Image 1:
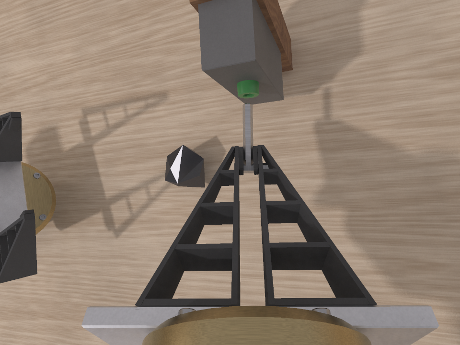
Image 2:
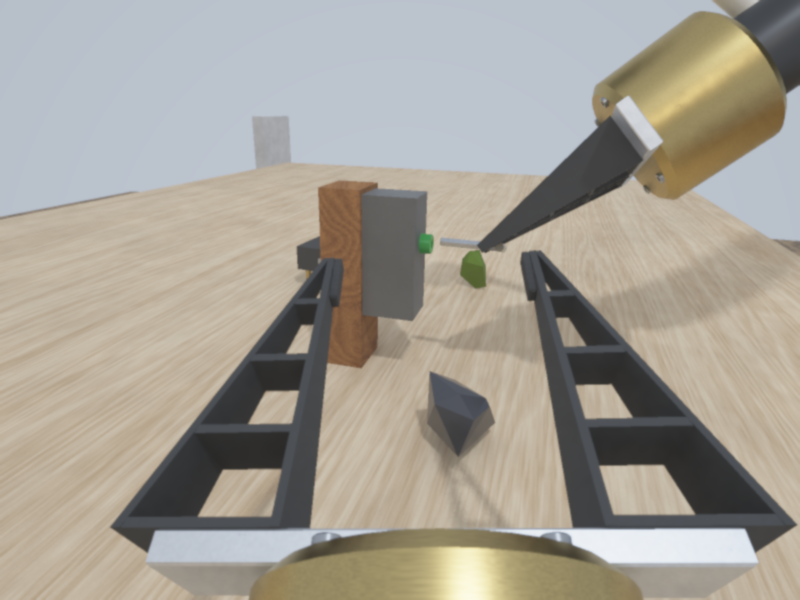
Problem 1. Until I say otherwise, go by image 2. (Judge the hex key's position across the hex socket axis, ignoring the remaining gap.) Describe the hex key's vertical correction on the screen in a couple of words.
Move it down
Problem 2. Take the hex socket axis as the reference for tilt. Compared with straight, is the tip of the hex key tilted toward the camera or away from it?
The tip is tilted 2.8° away from the camera.
